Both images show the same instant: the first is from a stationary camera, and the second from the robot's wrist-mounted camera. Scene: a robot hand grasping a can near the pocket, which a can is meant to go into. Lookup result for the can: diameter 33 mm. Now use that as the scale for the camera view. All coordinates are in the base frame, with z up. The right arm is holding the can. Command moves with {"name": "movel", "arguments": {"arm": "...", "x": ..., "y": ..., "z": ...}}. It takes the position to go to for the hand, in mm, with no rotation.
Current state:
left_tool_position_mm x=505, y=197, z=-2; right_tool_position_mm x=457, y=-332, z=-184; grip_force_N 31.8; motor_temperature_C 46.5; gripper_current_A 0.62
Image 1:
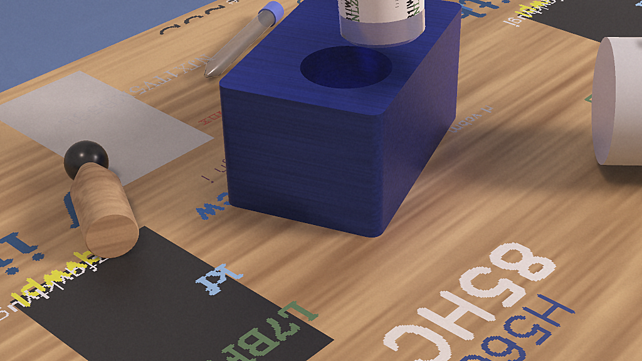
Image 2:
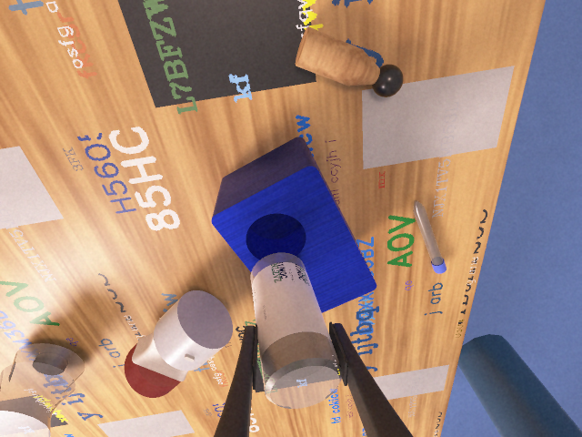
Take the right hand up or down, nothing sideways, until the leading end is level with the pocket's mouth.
{"name": "movel", "arguments": {"arm": "right", "x": 457, "y": -332, "z": -192}}

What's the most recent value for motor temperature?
46.5 C
